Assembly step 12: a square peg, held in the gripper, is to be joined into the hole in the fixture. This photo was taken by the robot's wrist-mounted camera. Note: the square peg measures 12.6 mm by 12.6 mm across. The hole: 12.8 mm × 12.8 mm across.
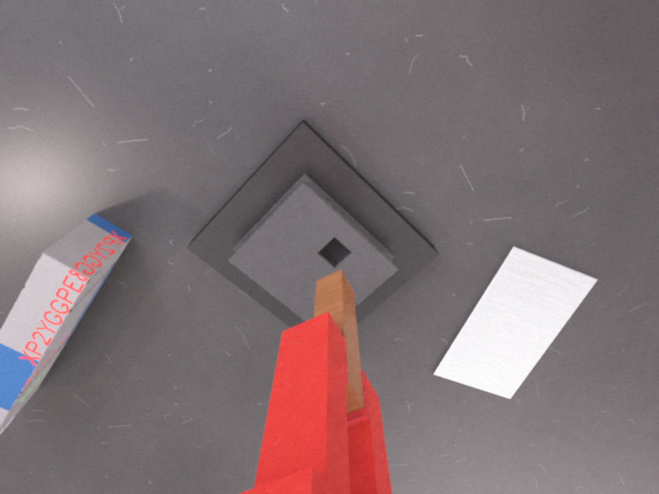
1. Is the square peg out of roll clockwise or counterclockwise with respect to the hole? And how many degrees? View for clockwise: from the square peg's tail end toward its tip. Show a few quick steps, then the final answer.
Across its tip, its midline runs from (322, 291) to (347, 280)
Matched to the hole, that would run from (325, 294) to (345, 277)
So it's rolled about 19° clockwise
Final answer: 19 deg clockwise

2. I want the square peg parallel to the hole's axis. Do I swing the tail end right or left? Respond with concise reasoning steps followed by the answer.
Tip at (335, 286)
30 mm back along its center line: (335, 322)
If it were straight, that would be at (337, 324)
The difference has a component of 2.1 px left
At about 2.57 px/mm, that's 2.1 / 2.57 = 0.8 mm
Its tail end leans asin(0.8 / 30) = 2° that way, so its tip points right
Final answer: right

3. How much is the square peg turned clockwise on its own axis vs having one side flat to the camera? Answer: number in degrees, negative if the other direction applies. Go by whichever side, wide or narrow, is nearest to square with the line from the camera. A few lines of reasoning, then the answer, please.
Across its tip, its midline runs from (322, 291) to (347, 280)
Square to the camera, that would run from (321, 286) to (349, 285)
So it's rolled about 26° counterclockwise
Final answer: -26

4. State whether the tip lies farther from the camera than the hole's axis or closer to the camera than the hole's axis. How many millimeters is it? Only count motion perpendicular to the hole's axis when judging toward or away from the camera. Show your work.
Tip at (335, 286), hole at (334, 253)
Gap along the axis ≈ 32.8 mm
Pushed straight in, it lands at (332, 254)
Its miss has a component of 1.6 px farther from the camera
Scale that way ≈ 1.74 px/mm
Offset = 1.6 / 1.74 = 0.9 mm
Final answer: 0.9 mm farther
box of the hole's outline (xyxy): [317, 236, 352, 268]
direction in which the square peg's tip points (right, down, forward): [0.00, -0.39, 0.92]
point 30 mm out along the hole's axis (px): (336, 281)
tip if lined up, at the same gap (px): (337, 284)
